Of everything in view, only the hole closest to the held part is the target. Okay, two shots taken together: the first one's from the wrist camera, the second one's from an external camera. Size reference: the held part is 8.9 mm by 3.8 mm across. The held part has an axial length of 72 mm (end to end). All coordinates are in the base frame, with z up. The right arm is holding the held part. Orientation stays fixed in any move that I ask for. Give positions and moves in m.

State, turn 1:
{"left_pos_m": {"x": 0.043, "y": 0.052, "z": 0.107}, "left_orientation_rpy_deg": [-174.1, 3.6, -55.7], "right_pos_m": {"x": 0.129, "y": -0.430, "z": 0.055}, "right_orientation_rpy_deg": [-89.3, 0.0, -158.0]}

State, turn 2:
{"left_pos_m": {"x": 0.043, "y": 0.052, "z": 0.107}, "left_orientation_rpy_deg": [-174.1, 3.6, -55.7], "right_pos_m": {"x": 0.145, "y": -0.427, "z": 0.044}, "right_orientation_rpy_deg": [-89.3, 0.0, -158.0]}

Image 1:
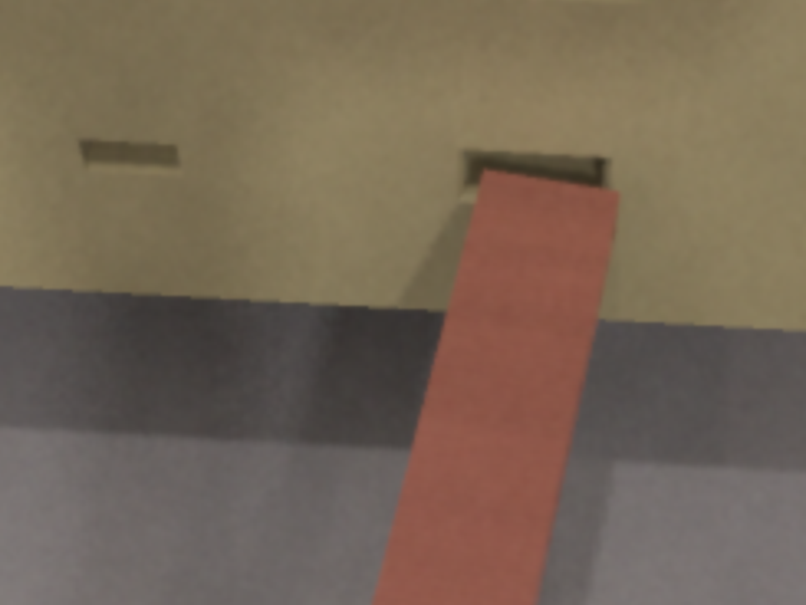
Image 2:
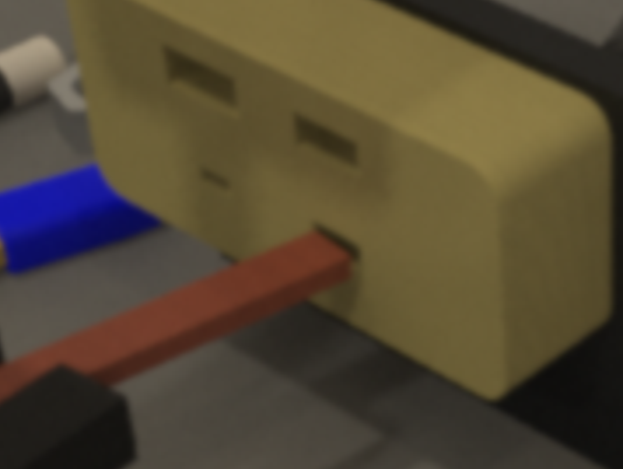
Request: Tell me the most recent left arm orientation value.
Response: [-174.1, 3.6, -55.7]
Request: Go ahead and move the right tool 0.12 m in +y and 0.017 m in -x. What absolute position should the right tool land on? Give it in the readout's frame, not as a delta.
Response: {"x": 0.128, "y": -0.307, "z": 0.044}
